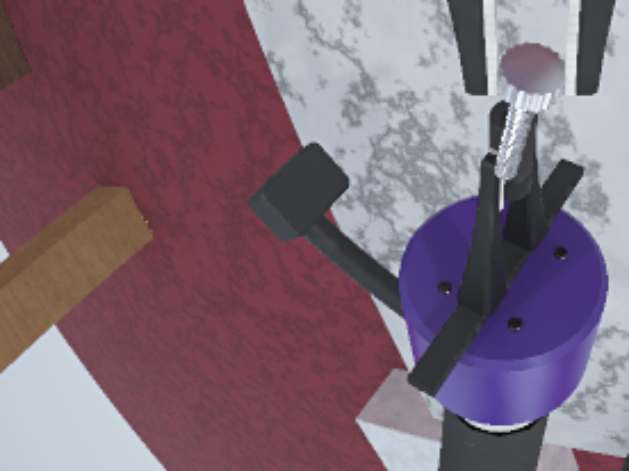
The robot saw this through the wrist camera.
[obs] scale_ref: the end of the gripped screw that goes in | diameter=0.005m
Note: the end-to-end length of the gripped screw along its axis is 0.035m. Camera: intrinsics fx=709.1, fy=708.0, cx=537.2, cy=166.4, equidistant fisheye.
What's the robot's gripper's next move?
Swing the gripped screw's back end 7° left and 7° farther from the camera, pivoting on its tip. Shift the gripped screw 1.4 mm right and 35.6 mm farther from the camera. Then guide it straight in.
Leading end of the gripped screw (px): [505, 170]
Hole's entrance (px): [512, 114]
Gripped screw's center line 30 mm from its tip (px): [528, 85]
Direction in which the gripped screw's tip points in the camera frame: [-0.18, 0.51, 0.84]
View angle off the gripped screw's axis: 32°
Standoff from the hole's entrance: 20.7 mm
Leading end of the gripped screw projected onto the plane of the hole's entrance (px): [504, 224]
